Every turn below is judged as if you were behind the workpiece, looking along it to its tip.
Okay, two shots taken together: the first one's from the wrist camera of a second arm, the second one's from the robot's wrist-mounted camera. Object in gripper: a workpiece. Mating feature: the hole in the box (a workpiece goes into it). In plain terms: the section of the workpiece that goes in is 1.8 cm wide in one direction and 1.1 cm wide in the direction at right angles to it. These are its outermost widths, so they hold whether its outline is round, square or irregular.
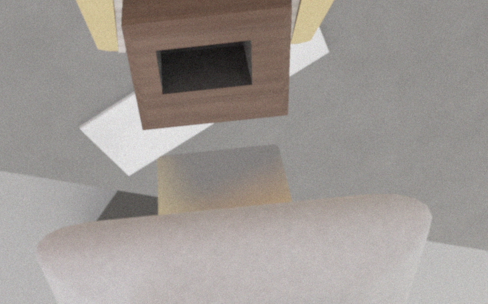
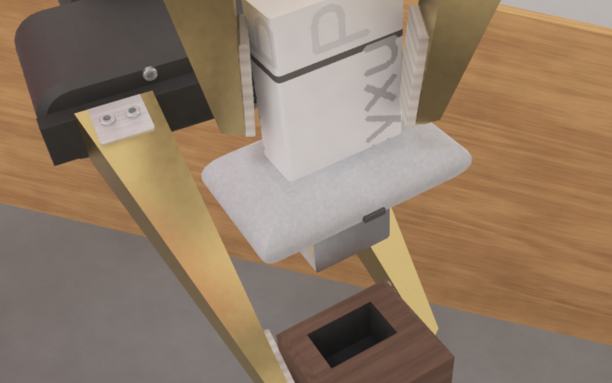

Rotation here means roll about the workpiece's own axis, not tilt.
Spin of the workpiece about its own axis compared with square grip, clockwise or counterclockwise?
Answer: Counterclockwise
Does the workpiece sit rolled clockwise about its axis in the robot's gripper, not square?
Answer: No
